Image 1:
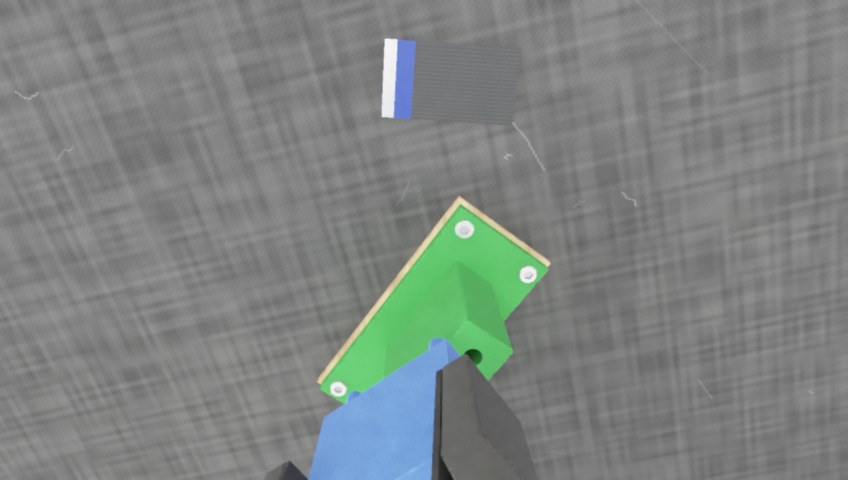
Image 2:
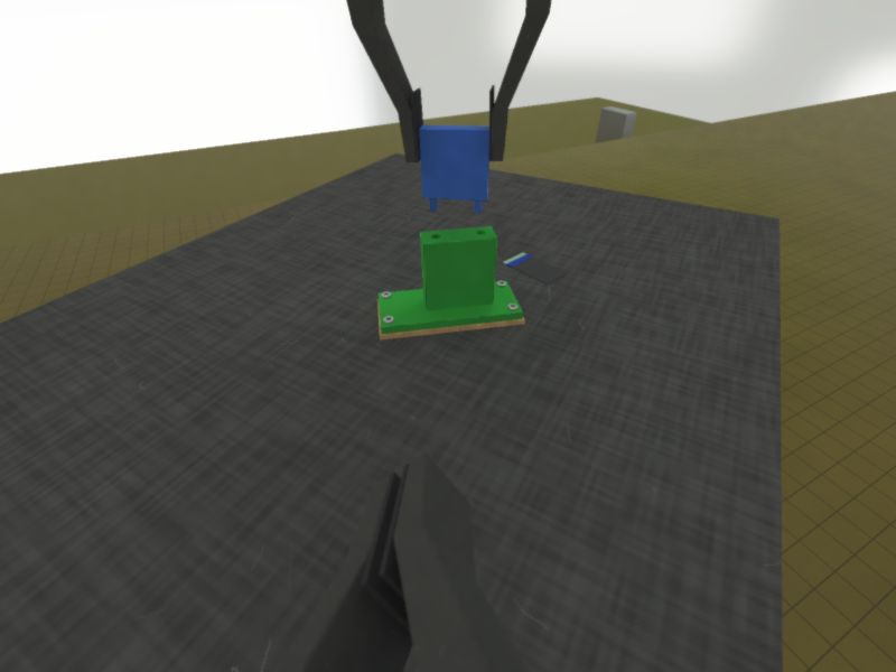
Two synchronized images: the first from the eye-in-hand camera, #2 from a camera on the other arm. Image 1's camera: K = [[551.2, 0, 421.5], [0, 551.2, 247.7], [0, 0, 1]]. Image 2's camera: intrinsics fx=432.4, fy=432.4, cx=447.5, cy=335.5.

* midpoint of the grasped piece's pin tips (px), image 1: (395, 370)
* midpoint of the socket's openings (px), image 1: (443, 391)
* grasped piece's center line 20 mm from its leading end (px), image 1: (392, 416)
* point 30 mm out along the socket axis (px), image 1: (448, 463)
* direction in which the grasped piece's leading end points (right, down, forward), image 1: [-0.01, -0.34, 0.94]
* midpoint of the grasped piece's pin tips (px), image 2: (455, 211)
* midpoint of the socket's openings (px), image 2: (458, 234)
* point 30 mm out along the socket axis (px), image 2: (458, 184)
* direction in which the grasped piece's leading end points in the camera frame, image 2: [0.01, 0.78, 0.62]
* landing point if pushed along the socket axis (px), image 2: (455, 222)
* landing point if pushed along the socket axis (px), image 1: (396, 356)
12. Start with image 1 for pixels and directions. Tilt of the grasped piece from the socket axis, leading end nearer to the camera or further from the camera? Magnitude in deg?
0 degrees
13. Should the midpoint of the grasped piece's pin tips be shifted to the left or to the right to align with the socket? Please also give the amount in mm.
13.5 mm right
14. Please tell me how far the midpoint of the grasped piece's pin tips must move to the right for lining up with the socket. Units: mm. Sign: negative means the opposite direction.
+13.5
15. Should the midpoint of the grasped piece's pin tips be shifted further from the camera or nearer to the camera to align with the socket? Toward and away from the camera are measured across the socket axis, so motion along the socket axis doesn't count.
further
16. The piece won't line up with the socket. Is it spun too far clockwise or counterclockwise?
It's spun 18° too far clockwise.
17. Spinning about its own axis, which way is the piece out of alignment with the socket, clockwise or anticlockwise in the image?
It's out clockwise.
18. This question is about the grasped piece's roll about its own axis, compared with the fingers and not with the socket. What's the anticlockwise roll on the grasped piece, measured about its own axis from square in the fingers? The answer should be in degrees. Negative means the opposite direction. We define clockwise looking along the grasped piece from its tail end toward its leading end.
0
